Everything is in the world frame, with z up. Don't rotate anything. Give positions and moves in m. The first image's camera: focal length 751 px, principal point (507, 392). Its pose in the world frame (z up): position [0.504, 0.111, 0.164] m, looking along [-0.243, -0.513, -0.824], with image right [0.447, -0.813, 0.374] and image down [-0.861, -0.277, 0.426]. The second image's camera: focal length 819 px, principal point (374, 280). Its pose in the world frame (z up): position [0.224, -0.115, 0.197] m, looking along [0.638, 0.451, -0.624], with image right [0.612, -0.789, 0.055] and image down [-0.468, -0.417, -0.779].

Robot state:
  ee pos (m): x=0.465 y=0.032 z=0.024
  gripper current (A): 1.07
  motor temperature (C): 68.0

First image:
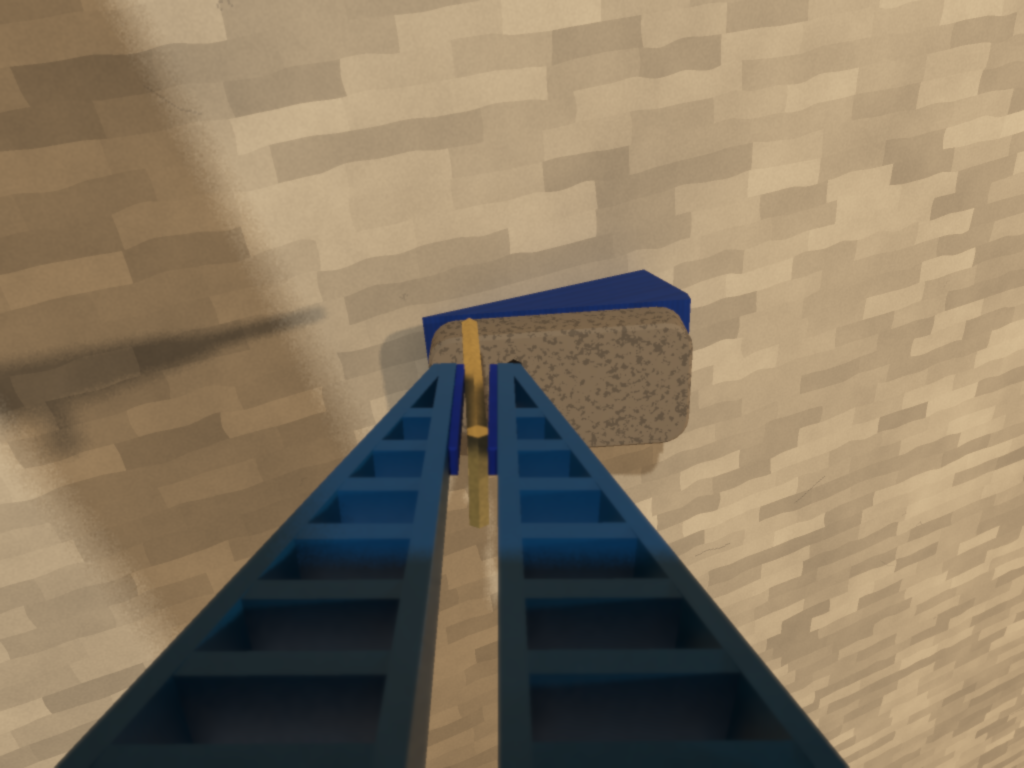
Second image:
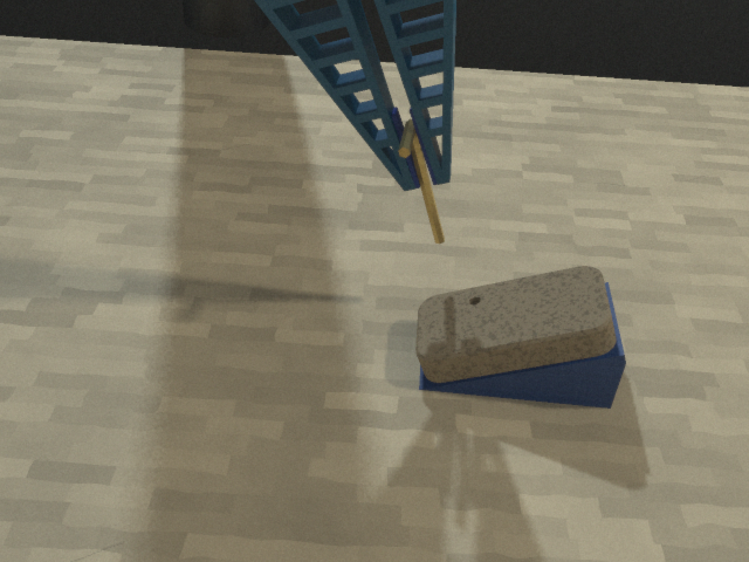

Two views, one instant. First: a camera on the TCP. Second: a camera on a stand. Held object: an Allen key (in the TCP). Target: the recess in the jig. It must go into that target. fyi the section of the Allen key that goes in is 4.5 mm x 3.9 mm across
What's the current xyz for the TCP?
x=0.465 y=0.032 z=0.024

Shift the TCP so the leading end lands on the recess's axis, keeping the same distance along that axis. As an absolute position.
x=0.452 y=0.012 z=0.028

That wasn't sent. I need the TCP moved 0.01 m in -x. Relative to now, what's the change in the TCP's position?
x=-0.010 y=0.000 z=0.000
